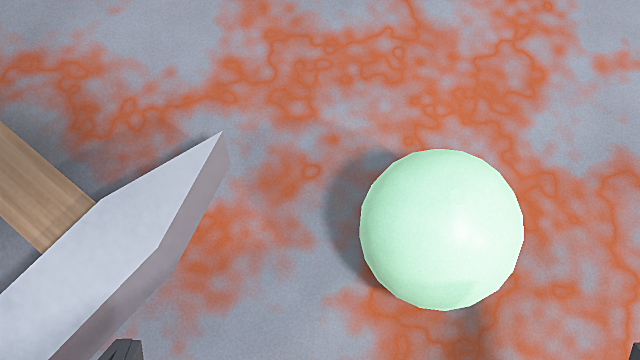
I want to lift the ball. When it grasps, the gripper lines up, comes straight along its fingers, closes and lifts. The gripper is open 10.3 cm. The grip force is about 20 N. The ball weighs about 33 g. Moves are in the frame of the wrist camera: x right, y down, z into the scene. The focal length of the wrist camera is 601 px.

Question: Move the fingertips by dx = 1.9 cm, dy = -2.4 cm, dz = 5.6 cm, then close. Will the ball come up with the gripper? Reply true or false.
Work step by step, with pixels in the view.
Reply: Open fingertips: (259, 226) and (595, 229)
Their height above the table: 1.9 cm
Way in: clear.
The fingers overlap it by 2.8 cm from their tips.
Width at the pads: 4.7 cm
Once gripped, the pads press on it head-on.
Weight: about 33 g
Center of mass: (439, 228)
The pads can hold that.
Answer: true
